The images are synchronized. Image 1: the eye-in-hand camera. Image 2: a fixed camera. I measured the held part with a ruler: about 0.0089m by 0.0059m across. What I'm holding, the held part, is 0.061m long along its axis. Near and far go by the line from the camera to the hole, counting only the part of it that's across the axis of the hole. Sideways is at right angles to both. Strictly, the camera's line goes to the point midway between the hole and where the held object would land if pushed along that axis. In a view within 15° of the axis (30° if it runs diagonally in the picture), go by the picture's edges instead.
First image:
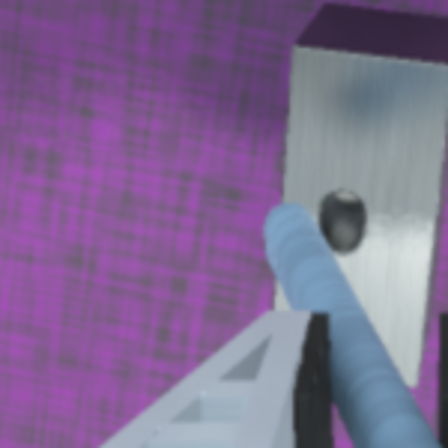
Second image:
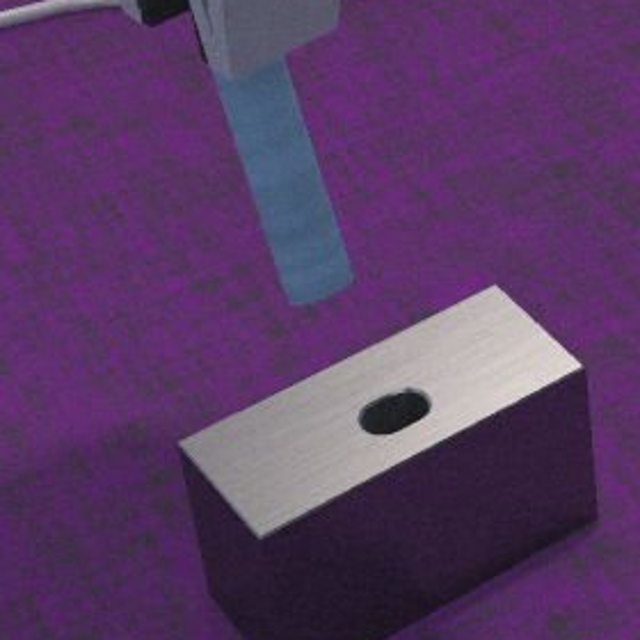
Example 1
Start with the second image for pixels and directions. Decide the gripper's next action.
Swing the held part's back end 8° right and 20° toward the camera, pivoting on its tip. Twist it 6° clockwise, as seen from its back end. Shift the held part 6.8 mm right and 6.6 mm away from the camera. Then slide it straight in.

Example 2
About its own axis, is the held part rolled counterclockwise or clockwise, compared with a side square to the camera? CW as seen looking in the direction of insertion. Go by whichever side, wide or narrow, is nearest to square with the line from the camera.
counterclockwise
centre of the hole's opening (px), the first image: (341, 223)
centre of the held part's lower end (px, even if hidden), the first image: (288, 234)
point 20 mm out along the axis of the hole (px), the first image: (319, 278)
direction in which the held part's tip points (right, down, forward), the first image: [-0.31, -0.34, 0.89]
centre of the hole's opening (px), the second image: (394, 411)
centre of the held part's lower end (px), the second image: (322, 292)
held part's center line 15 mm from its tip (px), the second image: (286, 183)
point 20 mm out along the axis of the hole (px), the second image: (378, 298)
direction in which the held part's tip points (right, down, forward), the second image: [0.23, 0.93, 0.30]
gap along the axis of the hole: 28.2 mm
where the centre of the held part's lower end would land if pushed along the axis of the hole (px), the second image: (348, 455)
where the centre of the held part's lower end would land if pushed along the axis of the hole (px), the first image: (324, 161)

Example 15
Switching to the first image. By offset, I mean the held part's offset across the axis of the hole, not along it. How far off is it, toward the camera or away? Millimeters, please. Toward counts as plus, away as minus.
+7.6 mm
